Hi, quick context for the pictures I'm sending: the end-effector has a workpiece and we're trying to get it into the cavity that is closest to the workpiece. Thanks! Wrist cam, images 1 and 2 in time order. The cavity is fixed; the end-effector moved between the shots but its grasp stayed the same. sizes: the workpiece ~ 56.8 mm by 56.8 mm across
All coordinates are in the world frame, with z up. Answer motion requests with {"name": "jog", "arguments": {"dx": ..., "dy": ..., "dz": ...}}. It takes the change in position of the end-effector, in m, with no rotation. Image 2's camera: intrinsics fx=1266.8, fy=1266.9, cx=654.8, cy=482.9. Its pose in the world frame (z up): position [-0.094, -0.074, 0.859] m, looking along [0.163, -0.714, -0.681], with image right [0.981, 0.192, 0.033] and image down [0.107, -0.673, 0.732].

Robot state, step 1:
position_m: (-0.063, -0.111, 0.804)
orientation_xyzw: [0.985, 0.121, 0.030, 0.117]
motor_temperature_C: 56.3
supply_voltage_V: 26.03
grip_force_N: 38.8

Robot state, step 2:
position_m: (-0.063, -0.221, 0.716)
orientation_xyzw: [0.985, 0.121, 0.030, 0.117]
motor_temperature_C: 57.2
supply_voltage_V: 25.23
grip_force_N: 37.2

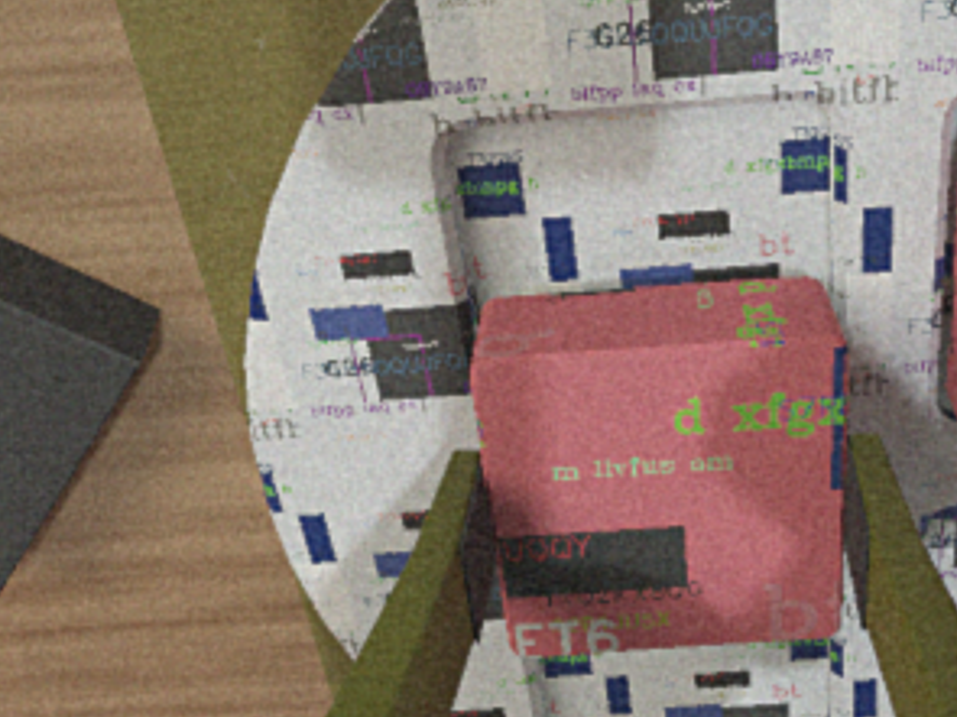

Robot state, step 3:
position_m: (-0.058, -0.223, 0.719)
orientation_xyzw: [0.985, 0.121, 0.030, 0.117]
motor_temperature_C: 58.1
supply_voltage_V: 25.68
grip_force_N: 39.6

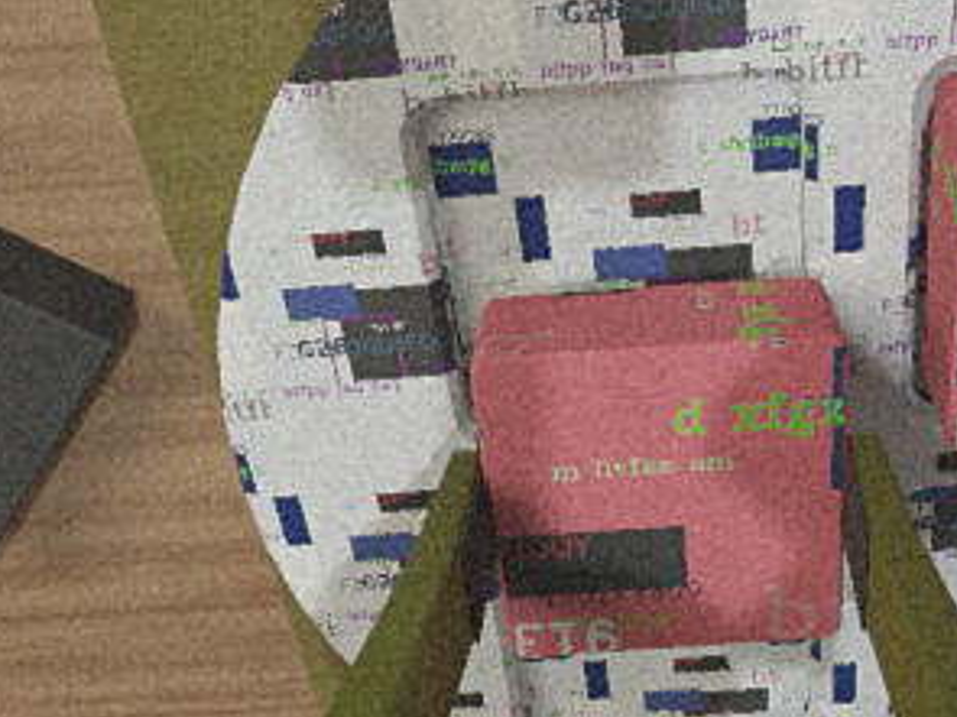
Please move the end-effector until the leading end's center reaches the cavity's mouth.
{"name": "jog", "arguments": {"dx": -0.011, "dy": 0.023, "dz": -0.013}}
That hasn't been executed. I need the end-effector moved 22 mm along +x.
{"name": "jog", "arguments": {"dx": 0.022, "dy": 0.000, "dz": 0.000}}
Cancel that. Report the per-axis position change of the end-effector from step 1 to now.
(0.005, -0.112, -0.085)
